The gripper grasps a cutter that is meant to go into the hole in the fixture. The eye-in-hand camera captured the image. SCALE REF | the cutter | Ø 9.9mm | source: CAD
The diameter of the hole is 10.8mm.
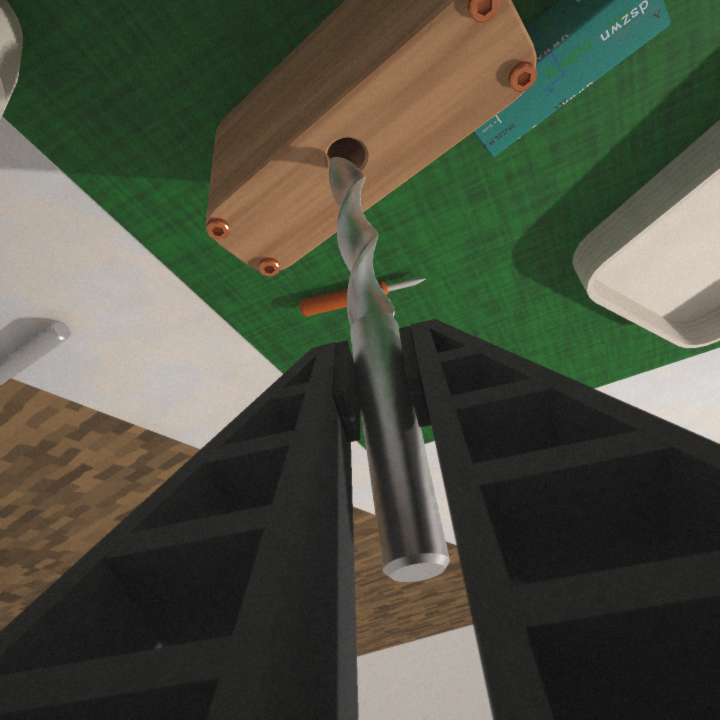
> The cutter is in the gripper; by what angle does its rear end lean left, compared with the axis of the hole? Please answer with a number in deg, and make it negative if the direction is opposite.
0
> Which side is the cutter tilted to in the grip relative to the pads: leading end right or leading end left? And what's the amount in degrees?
left, 1°
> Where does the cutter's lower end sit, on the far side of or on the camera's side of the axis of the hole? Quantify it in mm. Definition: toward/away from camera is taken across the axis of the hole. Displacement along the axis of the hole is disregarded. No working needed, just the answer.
far side, 0.8 mm
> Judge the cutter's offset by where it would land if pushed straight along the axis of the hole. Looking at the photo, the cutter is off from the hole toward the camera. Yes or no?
No
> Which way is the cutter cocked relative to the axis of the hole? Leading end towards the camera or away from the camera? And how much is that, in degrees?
away, 1°
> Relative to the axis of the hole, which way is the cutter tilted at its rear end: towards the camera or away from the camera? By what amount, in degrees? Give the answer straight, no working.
towards, 1°
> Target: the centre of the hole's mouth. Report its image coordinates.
[346, 157]
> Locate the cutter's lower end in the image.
[345, 167]
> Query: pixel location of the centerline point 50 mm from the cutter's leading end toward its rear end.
[367, 292]
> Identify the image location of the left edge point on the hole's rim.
[327, 160]
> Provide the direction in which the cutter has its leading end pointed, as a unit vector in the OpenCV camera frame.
[-0.11, -0.77, 0.63]
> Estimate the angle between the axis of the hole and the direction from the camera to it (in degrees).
31°
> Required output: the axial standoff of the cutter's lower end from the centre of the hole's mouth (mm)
3.6 mm
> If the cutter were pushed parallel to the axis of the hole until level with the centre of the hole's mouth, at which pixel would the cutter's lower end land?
[344, 160]
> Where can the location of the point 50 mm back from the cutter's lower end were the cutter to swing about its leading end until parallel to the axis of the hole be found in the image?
[366, 296]
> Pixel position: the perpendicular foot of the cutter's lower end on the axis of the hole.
[347, 164]
